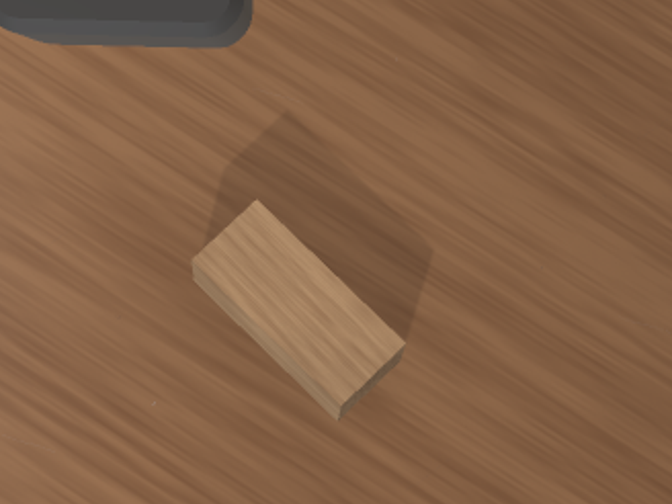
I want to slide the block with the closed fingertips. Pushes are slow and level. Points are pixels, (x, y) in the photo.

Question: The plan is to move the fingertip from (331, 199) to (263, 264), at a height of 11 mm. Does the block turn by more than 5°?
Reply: Yes
